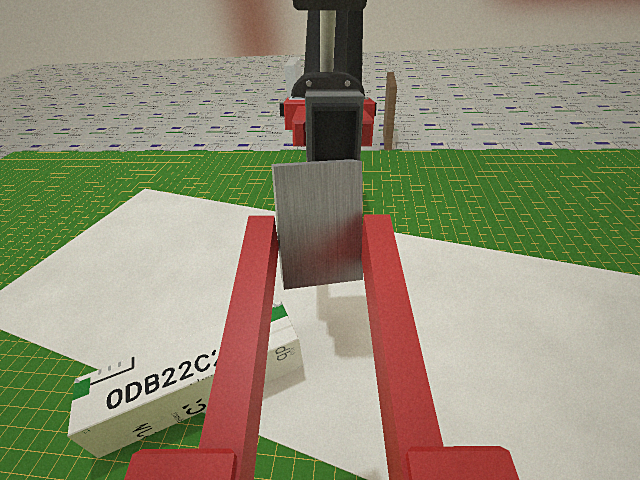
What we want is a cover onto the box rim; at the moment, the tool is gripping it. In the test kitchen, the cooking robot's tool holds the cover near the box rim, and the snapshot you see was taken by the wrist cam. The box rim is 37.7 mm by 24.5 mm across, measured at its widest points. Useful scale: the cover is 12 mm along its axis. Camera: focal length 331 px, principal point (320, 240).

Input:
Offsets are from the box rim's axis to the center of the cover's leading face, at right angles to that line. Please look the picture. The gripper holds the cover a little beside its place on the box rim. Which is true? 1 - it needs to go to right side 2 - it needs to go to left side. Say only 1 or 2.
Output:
1

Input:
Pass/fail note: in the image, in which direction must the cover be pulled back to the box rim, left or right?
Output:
Right

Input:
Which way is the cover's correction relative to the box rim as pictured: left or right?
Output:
Right

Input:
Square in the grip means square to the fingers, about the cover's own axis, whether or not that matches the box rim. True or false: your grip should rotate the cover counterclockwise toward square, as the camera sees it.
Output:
False

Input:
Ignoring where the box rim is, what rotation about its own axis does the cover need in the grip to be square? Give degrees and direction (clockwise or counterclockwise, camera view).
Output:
2° clockwise

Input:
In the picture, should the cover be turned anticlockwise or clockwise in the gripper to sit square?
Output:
clockwise

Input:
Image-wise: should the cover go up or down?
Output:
Up

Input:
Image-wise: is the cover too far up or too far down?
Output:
Too far down

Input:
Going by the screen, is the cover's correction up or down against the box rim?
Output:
The correction is up on the screen.

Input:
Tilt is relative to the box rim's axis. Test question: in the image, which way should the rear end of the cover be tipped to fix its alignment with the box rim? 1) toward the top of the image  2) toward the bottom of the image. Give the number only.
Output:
2

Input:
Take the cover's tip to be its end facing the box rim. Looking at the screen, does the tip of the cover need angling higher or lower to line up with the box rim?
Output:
Higher

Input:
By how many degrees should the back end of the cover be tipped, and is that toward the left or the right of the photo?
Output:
11°, toward the left.
